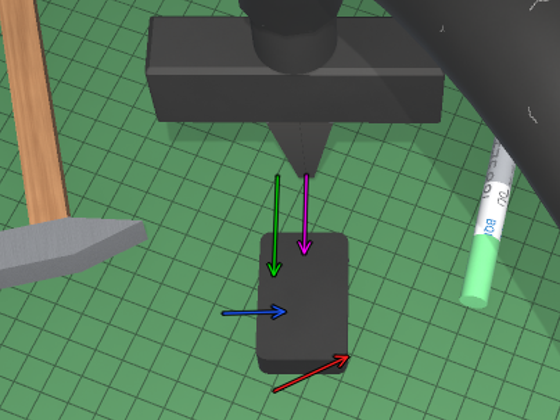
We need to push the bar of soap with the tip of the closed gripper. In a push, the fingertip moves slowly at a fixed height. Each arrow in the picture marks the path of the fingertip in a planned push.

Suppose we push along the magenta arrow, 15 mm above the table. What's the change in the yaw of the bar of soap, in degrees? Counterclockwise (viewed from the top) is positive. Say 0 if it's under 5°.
0

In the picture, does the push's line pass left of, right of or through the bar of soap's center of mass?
Through it

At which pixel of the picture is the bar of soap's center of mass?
(303, 302)

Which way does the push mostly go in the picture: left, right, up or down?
down
